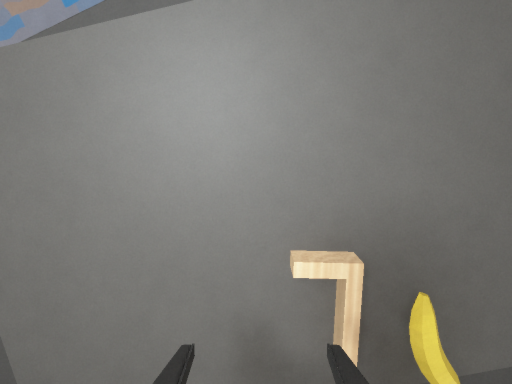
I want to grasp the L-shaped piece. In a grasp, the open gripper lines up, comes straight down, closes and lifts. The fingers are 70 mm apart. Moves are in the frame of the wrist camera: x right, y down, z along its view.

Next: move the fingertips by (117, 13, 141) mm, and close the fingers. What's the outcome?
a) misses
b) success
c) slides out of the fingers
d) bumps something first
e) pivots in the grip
d

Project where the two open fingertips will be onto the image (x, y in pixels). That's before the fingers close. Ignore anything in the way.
(342, 291) and (415, 291)

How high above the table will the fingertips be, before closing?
5 mm
